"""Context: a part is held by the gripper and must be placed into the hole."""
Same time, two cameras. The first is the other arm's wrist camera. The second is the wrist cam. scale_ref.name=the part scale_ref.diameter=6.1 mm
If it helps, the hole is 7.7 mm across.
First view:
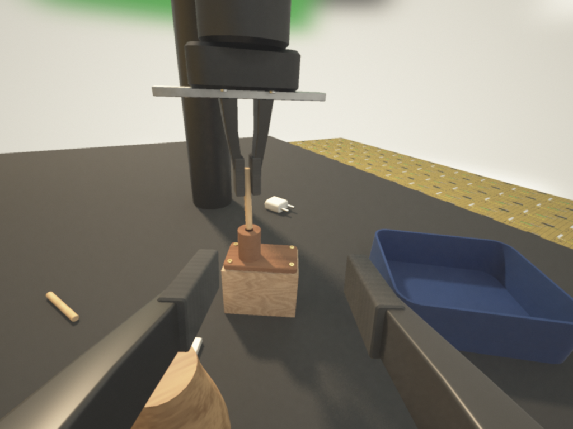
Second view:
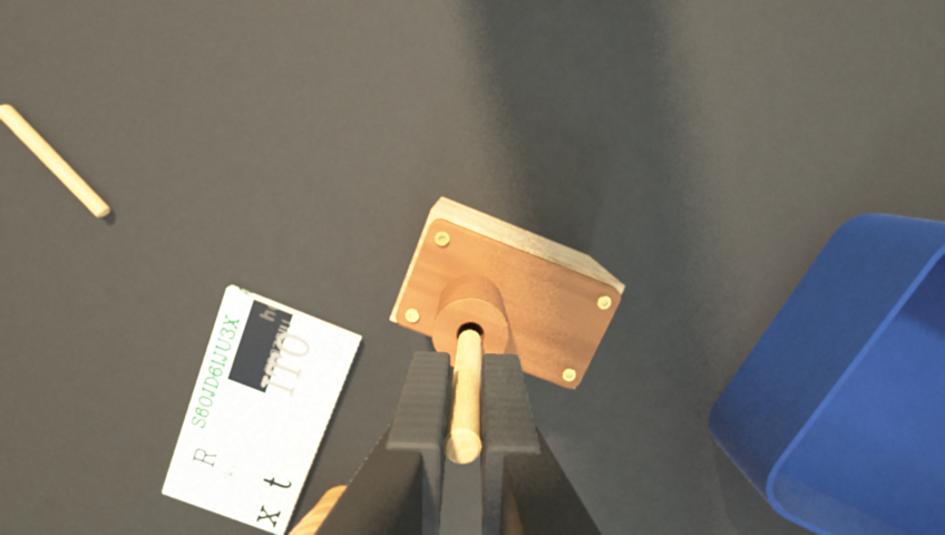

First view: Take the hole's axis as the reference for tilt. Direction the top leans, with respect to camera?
Away from the camera.
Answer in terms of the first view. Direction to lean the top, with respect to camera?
Toward the camera.
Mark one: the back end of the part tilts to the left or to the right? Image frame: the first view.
left
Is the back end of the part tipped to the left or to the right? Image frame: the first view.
left
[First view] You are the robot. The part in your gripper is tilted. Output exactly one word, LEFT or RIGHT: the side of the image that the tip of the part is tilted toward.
RIGHT
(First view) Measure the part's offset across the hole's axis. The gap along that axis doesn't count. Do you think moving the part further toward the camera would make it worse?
Yes
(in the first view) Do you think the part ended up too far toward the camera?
Yes
